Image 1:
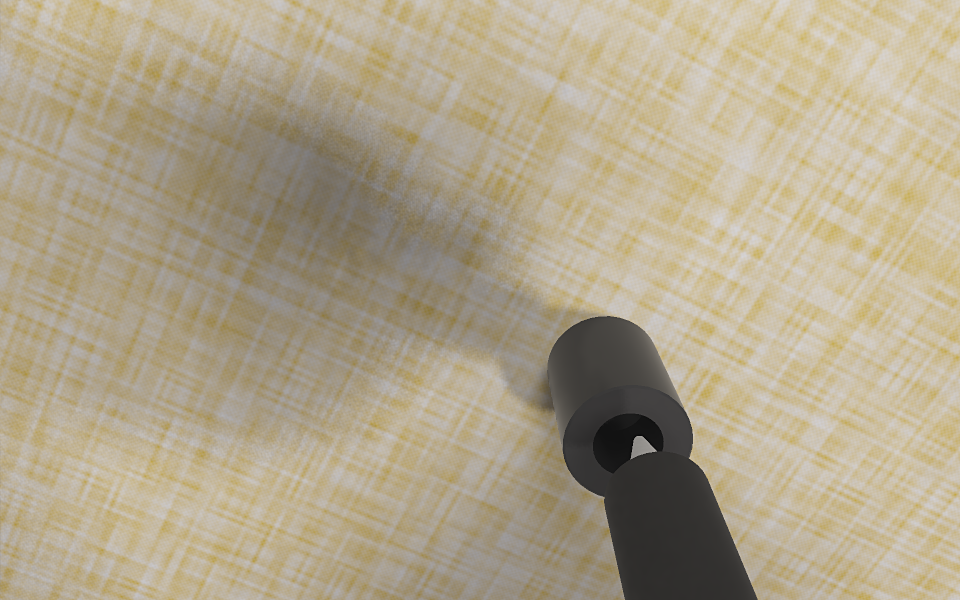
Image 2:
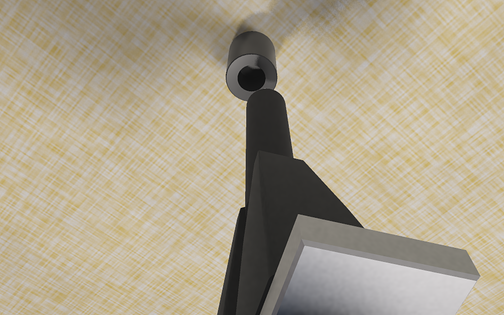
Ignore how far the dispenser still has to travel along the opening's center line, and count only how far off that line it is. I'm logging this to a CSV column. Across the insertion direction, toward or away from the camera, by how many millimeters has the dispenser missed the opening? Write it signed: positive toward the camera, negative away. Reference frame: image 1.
6
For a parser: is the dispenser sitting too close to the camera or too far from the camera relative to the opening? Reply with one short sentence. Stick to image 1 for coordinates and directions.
It is too close to the camera.
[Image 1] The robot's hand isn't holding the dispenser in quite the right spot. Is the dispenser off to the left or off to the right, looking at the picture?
It's off to the right.
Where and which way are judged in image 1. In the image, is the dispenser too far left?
No
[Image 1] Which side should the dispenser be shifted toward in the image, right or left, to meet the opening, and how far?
Left, 2 mm
